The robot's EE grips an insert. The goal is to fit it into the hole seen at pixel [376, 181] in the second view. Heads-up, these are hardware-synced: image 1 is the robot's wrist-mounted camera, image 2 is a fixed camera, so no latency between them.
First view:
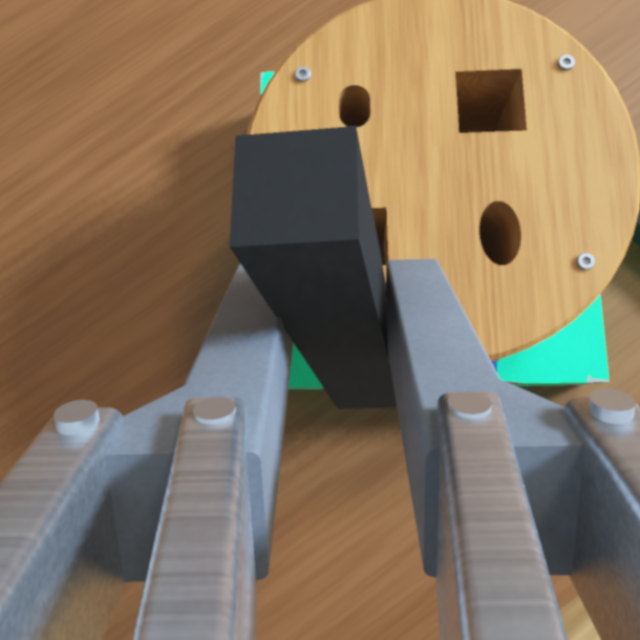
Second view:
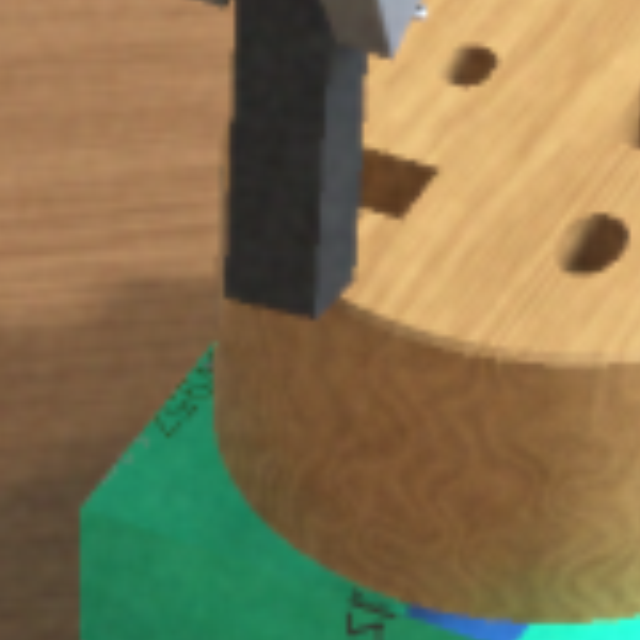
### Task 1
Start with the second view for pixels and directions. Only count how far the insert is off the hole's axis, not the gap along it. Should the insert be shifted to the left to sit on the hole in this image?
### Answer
No
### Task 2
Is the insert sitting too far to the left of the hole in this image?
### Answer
Yes
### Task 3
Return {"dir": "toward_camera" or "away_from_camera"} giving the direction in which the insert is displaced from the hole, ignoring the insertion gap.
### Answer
{"dir": "toward_camera"}
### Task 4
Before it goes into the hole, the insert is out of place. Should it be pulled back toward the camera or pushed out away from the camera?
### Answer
Pushed out
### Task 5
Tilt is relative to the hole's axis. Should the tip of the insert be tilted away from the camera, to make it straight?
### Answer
Yes
